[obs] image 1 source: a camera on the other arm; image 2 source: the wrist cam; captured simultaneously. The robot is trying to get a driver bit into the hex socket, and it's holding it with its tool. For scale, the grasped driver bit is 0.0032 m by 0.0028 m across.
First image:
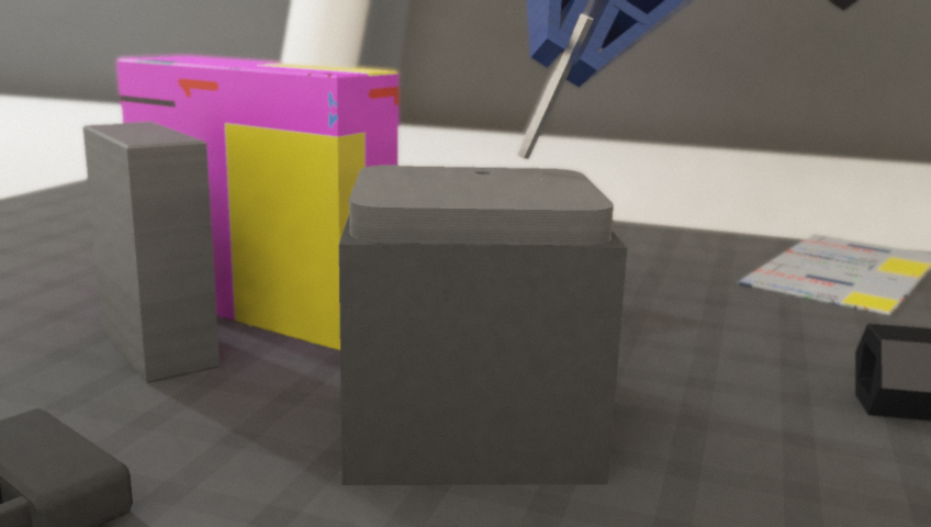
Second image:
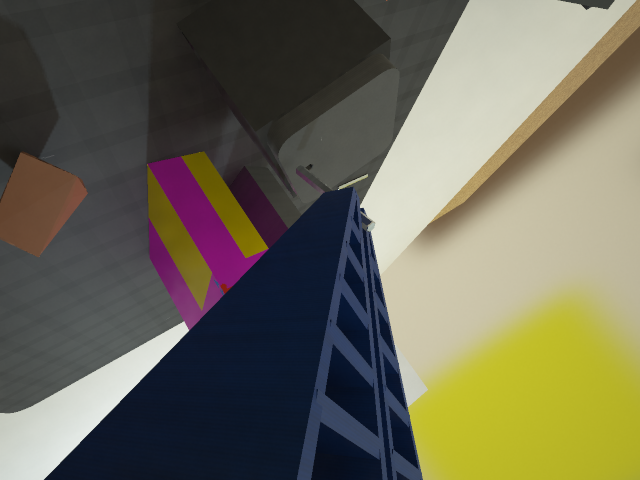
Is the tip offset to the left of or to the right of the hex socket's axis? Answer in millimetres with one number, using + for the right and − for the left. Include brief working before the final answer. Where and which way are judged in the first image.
Tip at [522, 156], hex socket at [483, 172]
Gap along the axis ≈ 3.0 mm
Pushed straight in, it lands at [522, 170]
Its miss has a component of 39.0 px to the right
Scale that way ≈ 4.59 px/mm
Offset = 39.0 / 4.59 = 8.5 mm
=> 8.5
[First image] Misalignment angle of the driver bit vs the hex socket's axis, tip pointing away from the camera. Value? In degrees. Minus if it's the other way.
7
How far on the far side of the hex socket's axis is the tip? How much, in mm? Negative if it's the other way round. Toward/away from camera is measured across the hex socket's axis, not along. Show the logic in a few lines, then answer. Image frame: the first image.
The first image: tip at [522, 156], hex socket at [483, 172]
The second image: tip at [299, 169], hex socket at [308, 168]
Let g be the gap along the axis, d the offset away from the first image's camera, and s the offset to the right in the first image
s ≈ 8.5 mm
In the first image it looks 3.7 mm out along the axis: 0.98 g + 0.18 d = 3.7
In the second image it looks -2.5 mm across the axis (right is positive): -0.97 d + 0.23 s = -2.5
Solving: g = 2.9 mm, d = 4.6 mm
=> 4.6
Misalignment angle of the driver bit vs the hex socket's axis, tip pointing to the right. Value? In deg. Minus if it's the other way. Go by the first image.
-21
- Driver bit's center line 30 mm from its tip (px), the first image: [581, 27]
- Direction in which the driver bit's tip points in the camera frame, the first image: [-0.38, 0.85, 0.37]
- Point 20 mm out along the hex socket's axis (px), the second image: [343, 214]
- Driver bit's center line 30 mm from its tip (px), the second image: [364, 221]
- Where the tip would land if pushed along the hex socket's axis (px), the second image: [294, 162]
